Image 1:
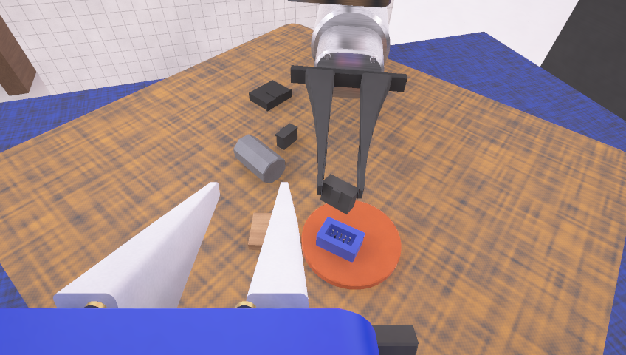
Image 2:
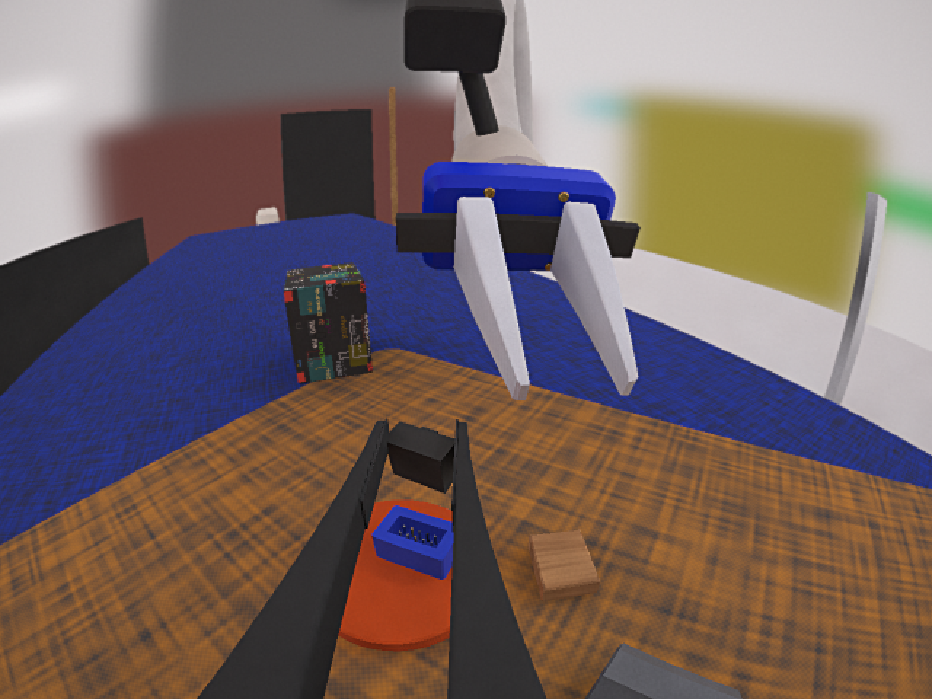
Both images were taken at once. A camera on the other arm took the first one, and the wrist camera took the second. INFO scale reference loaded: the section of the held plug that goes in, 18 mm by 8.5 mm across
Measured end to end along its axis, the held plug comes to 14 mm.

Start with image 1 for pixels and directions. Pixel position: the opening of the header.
(340, 234)

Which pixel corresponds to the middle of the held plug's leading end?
(336, 203)

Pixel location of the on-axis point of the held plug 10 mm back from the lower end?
(339, 190)

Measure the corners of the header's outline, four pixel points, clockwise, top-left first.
(330, 223), (356, 235), (351, 246), (324, 233)

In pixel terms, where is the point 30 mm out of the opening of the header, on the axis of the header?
(345, 205)

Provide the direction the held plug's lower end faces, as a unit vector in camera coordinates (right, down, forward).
[-0.12, 0.76, 0.64]

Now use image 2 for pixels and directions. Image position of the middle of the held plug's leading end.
(426, 474)

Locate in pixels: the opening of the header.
(417, 531)

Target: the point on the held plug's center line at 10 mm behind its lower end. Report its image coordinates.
(421, 450)

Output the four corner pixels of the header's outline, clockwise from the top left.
(399, 515), (447, 530), (436, 548), (387, 531)

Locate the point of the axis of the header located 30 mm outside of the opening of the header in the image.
(409, 462)

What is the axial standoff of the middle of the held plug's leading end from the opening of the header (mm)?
28

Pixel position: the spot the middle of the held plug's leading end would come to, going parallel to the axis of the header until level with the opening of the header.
(431, 537)

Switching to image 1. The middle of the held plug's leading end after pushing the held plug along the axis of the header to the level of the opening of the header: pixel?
(333, 230)

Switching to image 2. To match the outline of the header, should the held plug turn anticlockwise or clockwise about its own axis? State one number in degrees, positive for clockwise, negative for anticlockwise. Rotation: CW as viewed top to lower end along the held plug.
-7

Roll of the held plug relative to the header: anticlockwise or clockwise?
Clockwise

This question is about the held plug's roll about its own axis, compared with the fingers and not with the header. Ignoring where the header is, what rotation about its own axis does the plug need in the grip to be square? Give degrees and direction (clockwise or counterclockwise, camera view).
28° counterclockwise

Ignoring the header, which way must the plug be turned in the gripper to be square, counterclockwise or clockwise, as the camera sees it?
It must be turned counterclockwise in the gripper.

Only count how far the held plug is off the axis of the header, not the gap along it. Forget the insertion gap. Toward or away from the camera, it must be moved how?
Away from the camera

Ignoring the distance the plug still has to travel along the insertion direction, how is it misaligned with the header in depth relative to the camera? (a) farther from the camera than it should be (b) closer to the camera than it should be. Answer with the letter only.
b

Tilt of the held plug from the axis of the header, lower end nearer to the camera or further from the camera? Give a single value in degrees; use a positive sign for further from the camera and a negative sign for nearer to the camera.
7

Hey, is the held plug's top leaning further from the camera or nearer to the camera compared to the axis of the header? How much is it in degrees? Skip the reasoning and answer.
7° nearer

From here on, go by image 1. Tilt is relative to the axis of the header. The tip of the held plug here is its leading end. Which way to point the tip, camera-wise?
Away from the camera.

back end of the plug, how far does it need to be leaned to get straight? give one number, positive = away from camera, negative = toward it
-8°

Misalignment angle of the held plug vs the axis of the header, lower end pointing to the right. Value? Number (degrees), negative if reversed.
-4
